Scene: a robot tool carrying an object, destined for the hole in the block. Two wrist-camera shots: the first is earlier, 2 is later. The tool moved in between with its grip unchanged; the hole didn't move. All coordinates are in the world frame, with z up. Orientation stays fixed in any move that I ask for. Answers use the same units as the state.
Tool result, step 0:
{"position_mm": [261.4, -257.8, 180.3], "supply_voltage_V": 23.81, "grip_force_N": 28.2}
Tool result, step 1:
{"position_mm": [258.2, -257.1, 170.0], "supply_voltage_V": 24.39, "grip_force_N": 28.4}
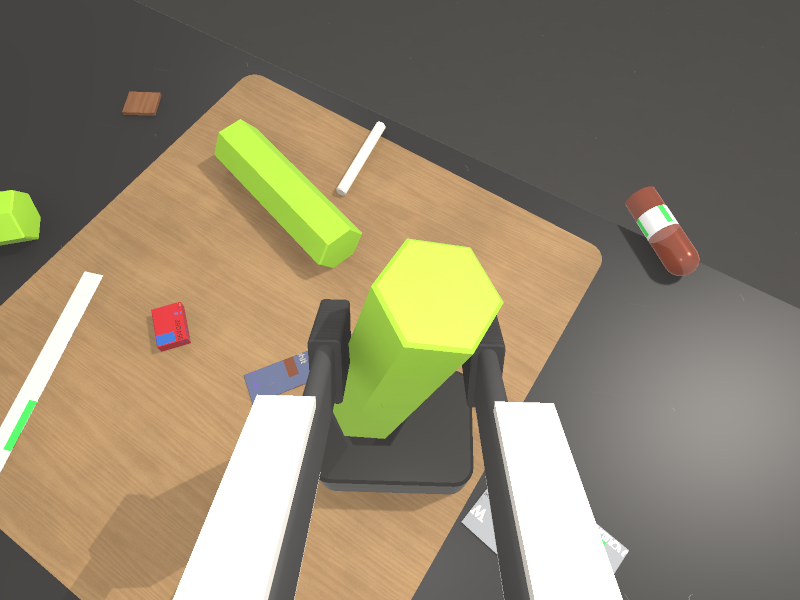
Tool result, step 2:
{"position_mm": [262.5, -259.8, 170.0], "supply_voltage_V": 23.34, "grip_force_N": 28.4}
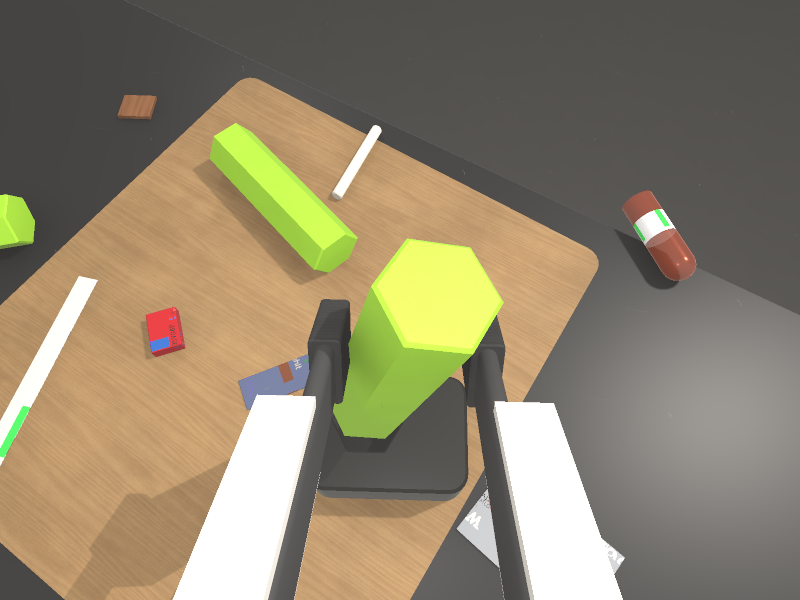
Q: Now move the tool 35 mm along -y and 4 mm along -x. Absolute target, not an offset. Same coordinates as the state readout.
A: [258.5, -294.8, 170.0]
